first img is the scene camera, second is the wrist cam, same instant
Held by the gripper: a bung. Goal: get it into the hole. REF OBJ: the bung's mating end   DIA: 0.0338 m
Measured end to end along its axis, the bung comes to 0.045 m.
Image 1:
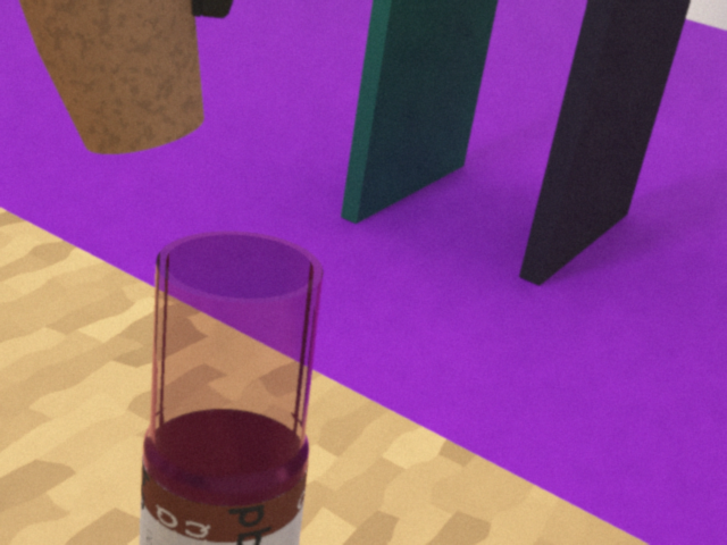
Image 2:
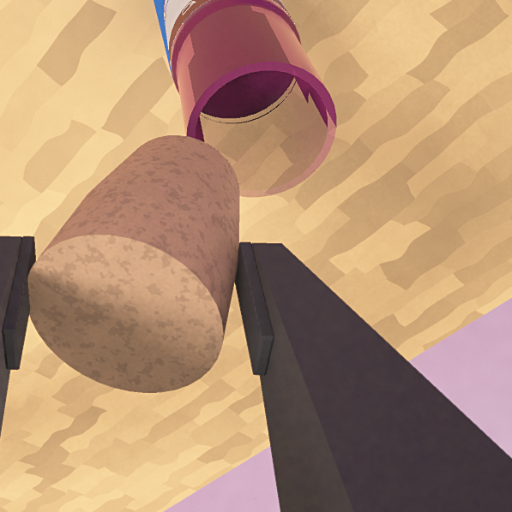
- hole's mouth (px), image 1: (240, 264)
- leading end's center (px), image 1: (144, 131)
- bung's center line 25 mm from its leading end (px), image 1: (113, 20)
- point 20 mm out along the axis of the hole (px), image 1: (246, 185)
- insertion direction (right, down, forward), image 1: [-0.12, 0.90, 0.42]
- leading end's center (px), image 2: (180, 189)
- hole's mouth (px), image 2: (261, 133)
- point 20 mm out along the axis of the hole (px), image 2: (274, 171)
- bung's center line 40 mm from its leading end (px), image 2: (129, 300)
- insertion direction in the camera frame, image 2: [0.00, -0.60, 0.80]
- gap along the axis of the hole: 31 mm
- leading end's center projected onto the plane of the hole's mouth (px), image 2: (173, 128)
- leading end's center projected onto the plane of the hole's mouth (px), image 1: (141, 255)

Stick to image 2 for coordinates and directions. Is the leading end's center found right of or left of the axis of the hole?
left

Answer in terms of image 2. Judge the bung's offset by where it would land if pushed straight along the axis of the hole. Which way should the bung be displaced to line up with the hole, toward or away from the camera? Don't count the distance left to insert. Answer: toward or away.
away

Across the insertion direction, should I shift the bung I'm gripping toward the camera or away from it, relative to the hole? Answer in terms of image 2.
I should shift it away from the camera.
